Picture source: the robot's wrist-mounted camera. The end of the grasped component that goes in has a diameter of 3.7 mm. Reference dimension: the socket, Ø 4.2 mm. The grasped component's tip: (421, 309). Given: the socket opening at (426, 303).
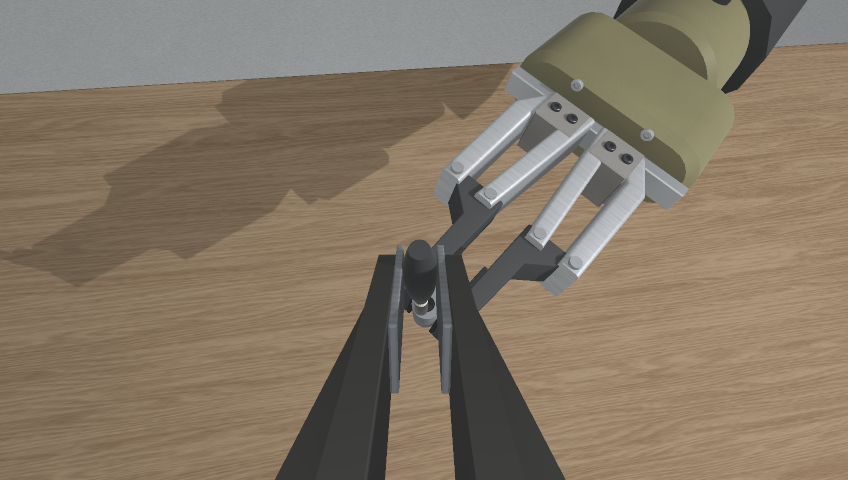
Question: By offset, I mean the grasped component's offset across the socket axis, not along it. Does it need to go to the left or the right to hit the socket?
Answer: right
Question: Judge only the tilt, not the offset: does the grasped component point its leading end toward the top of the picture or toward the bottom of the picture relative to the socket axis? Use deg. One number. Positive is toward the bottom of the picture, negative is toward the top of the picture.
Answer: +9
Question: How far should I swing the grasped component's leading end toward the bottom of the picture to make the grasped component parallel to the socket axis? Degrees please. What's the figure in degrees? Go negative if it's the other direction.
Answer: -9
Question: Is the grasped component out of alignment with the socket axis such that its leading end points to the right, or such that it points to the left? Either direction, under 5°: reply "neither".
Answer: neither
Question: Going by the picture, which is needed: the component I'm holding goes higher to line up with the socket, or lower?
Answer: higher
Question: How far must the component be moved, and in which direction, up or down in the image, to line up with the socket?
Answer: 1.6 mm up
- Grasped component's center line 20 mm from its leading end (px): (420, 284)
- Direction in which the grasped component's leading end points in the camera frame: [0.01, 0.43, 0.90]
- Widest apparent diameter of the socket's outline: 15 px
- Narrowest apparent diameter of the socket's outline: 15 px
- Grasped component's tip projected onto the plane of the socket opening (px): (421, 309)
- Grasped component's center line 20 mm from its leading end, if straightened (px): (421, 297)
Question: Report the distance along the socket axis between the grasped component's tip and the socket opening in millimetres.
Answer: Unclear when looking along the axis: probably 0 to 9 mm. A side view would help.
